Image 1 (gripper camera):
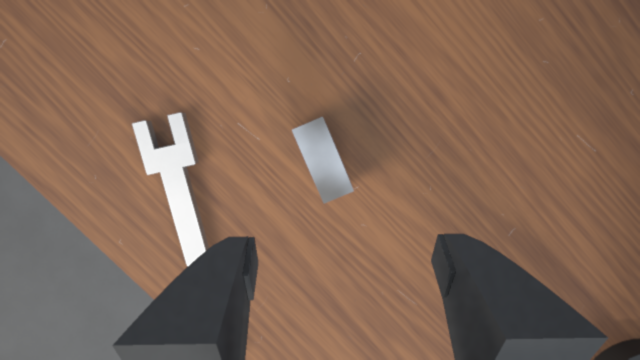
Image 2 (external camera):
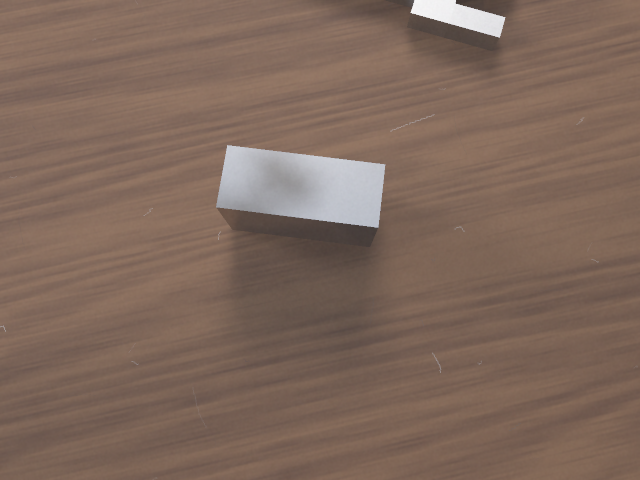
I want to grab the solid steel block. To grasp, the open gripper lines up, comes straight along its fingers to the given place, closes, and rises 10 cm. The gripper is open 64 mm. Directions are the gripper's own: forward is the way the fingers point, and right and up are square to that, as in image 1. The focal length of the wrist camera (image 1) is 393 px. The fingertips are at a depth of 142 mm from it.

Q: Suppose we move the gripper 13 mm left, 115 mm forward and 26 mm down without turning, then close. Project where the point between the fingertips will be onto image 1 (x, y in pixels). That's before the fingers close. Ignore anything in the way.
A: [311, 137]

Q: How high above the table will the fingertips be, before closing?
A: 26 mm

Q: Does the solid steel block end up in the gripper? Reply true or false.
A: true
